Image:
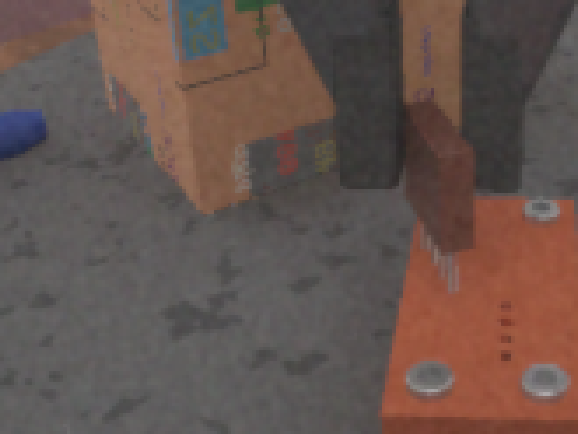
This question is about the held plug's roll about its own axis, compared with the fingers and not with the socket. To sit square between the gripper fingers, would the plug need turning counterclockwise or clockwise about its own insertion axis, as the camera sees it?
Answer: Clockwise
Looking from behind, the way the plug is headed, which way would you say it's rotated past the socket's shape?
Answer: Counterclockwise.
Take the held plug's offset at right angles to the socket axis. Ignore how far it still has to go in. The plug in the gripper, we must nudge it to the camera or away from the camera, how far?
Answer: To the camera, 8 mm.
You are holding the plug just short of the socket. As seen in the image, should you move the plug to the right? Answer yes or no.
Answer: Yes
